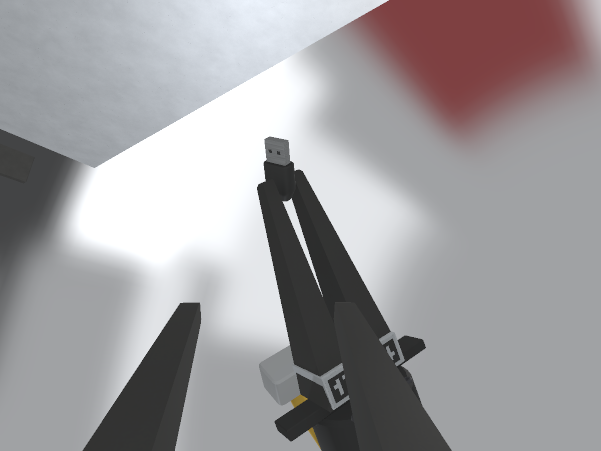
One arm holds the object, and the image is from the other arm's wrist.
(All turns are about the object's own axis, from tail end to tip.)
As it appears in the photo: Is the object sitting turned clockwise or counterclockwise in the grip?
Counterclockwise
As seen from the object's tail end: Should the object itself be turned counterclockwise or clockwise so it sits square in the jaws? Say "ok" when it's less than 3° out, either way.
Counterclockwise
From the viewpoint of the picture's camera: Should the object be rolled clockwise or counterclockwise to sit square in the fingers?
Clockwise
